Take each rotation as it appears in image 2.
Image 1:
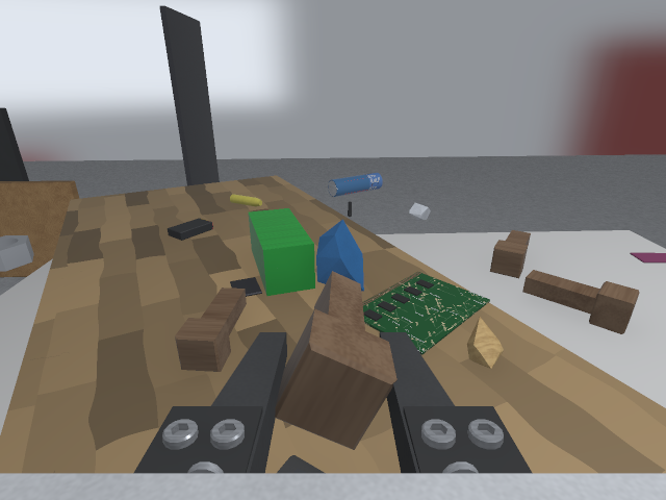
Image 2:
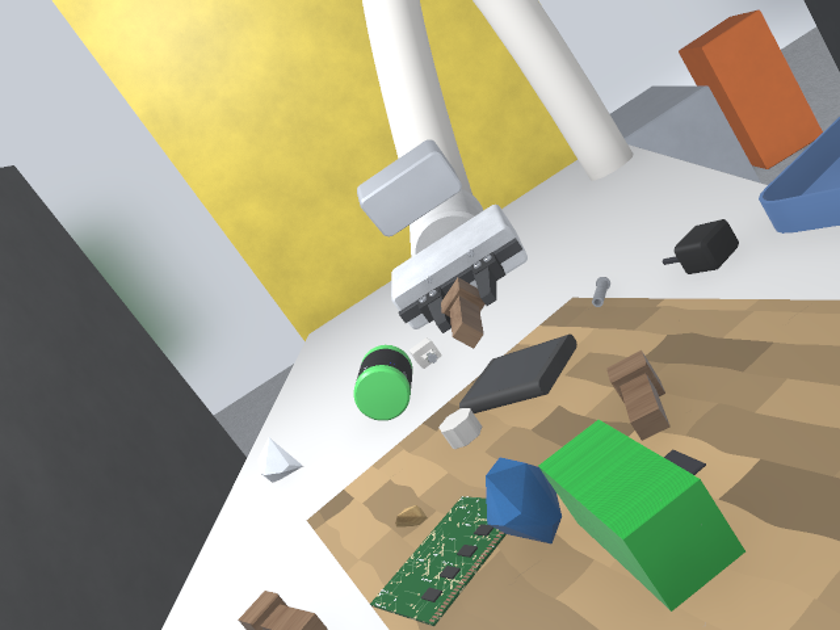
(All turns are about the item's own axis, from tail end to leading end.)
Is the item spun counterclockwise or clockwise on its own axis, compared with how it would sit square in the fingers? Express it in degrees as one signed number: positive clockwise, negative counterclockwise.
-25
